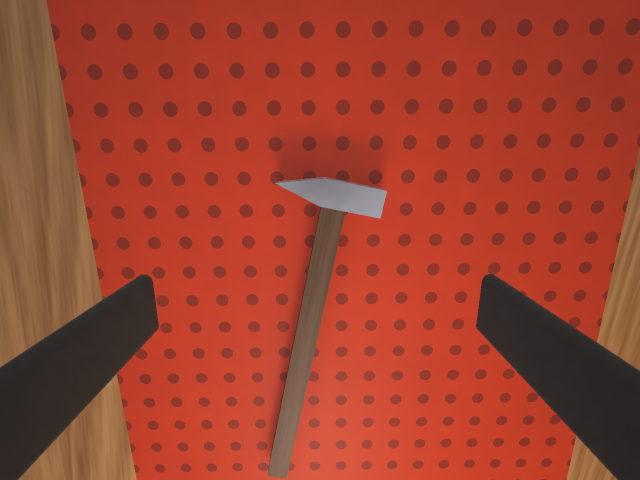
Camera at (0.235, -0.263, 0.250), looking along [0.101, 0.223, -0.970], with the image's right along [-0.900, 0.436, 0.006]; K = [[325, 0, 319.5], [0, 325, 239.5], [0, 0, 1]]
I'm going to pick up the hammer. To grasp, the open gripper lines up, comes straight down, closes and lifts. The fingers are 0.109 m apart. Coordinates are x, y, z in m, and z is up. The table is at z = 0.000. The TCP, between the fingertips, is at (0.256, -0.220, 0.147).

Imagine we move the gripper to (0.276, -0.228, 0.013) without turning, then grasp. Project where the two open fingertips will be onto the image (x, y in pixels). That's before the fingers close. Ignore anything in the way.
(216, 226) and (363, 226)

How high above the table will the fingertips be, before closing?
0.013 m

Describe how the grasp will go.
A finger hits the hammer on the way in.

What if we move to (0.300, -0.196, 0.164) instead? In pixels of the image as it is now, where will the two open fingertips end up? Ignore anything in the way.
(59, 440) and (398, 438)

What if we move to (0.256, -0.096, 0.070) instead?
(317, 409) and (483, 408)
